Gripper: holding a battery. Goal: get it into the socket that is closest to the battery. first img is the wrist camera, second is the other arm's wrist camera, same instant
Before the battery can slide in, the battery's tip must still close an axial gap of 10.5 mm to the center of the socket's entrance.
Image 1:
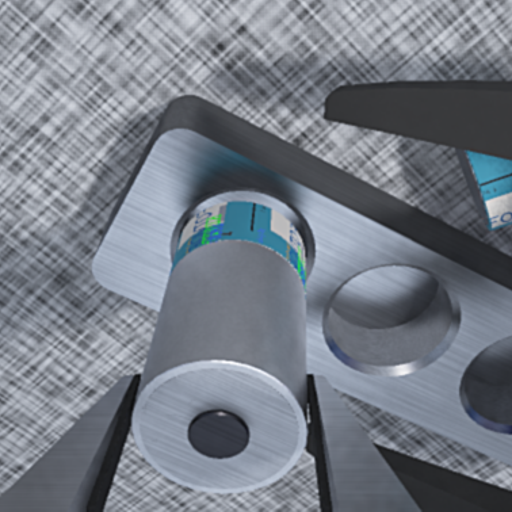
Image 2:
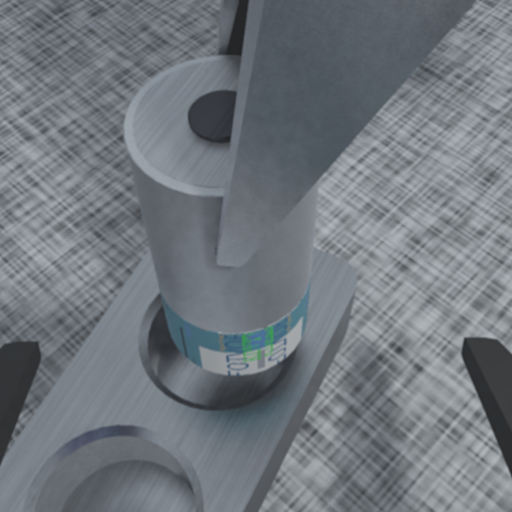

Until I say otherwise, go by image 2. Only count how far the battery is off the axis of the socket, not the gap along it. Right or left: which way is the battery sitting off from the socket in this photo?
right

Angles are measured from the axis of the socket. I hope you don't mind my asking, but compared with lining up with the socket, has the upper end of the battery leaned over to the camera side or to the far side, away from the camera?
Far side
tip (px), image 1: (240, 256)
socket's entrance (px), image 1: (242, 252)
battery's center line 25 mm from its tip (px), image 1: (233, 315)
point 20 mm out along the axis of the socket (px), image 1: (241, 295)
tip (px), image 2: (237, 313)
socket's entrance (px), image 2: (218, 335)
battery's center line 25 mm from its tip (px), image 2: (232, 250)
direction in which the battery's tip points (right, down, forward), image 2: [0.02, 0.55, 0.84]
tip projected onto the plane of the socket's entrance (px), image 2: (238, 333)
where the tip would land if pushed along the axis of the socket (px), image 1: (241, 236)

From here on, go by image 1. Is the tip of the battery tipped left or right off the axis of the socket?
right
